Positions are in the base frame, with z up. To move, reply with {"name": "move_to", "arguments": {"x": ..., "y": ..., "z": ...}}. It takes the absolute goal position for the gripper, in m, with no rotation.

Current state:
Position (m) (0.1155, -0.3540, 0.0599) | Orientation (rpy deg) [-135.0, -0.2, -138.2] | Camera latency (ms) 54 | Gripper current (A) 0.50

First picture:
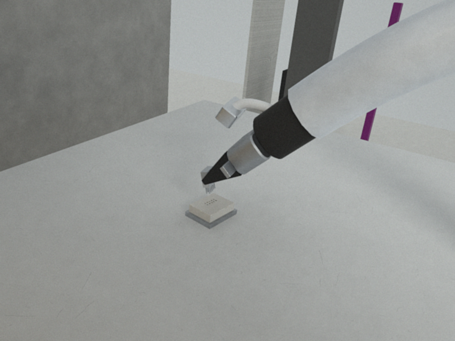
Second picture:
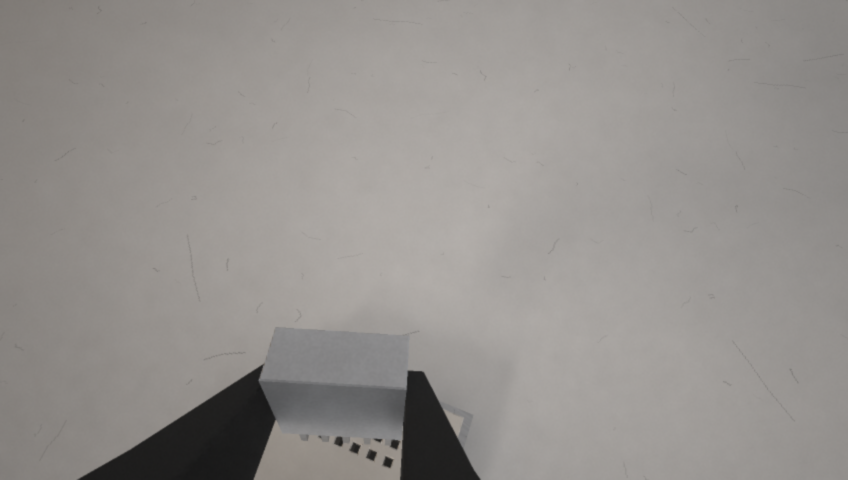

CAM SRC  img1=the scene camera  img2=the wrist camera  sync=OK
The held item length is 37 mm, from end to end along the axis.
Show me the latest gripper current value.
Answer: 0.50 A
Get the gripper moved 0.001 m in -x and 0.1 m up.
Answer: {"name": "move_to", "arguments": {"x": 0.1145, "y": -0.3540, "z": 0.1599}}
